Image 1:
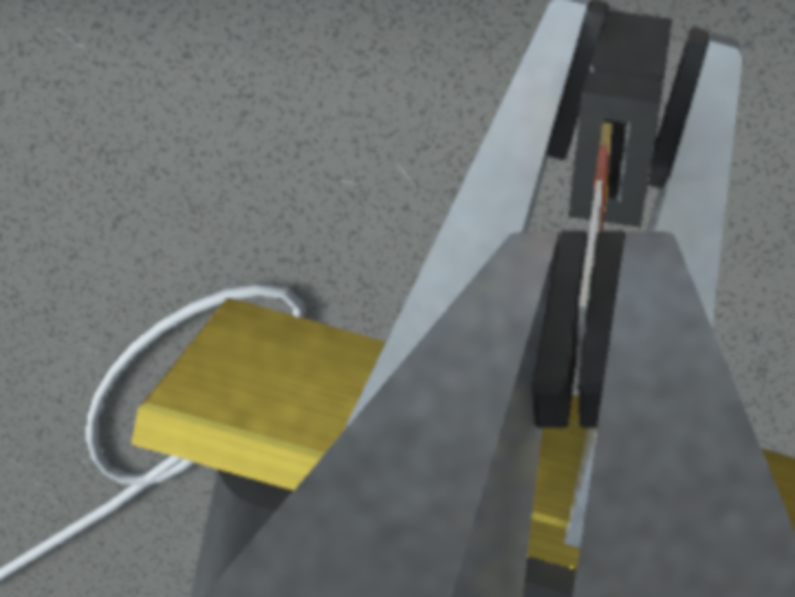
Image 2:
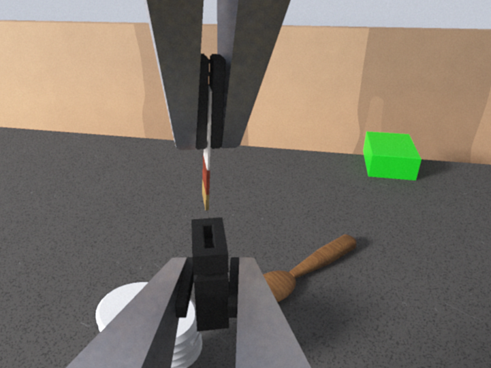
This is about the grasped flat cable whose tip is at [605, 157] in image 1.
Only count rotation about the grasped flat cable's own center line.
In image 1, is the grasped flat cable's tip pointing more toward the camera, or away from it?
Away

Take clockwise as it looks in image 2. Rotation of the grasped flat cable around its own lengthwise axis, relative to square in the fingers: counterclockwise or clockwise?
Clockwise

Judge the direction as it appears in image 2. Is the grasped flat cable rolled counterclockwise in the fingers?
No
